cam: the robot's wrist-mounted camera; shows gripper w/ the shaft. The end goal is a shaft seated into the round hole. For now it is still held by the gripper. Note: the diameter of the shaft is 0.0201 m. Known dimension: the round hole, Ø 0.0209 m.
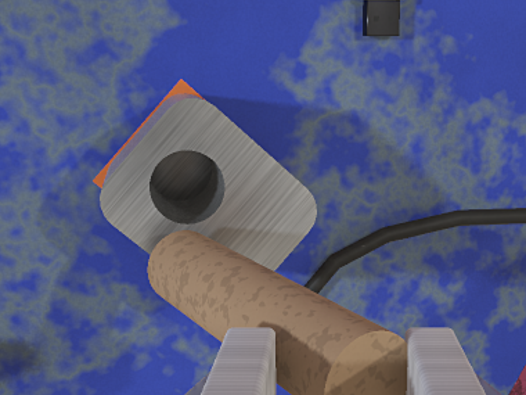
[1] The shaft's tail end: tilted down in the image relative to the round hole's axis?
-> yes

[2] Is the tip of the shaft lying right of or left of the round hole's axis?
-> left

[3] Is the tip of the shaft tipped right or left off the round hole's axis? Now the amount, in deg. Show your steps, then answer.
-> Tip at [183, 266]
50 mm back along its center line: [270, 321]
If it were straight, that would be at [195, 322]
The difference has a component of 77.0 px right
At about 4.64 px/mm, that's 77.0 / 4.64 = 16.6 mm
Its tail end leans asin(16.6 / 50) = 19° that way, so its tip points left
=> 19° left

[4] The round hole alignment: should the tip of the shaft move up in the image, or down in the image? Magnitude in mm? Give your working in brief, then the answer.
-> Tip at [183, 266], round hole at [187, 187]
Gap along the axis ≈ 10.9 mm
Pushed straight in, it lands at [181, 257]
Its miss has a component of 69.3 px down in the image
Scale that way ≈ 3.48 px/mm
Offset = 69.3 / 3.48 = 19.9 mm
=> 19.9 mm up

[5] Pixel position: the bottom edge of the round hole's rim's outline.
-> [189, 224]

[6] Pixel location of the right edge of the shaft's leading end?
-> [216, 261]

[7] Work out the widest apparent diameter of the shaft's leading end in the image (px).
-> 74

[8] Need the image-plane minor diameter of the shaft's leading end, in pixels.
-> 66

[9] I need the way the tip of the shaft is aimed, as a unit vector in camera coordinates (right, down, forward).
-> [-0.54, -0.23, 0.81]

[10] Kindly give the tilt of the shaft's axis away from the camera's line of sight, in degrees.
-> 27

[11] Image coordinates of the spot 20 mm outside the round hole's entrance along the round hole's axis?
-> [192, 198]

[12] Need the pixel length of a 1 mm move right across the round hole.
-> 3.6

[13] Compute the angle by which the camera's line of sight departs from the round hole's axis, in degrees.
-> 9

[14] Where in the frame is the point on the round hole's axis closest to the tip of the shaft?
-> [189, 193]
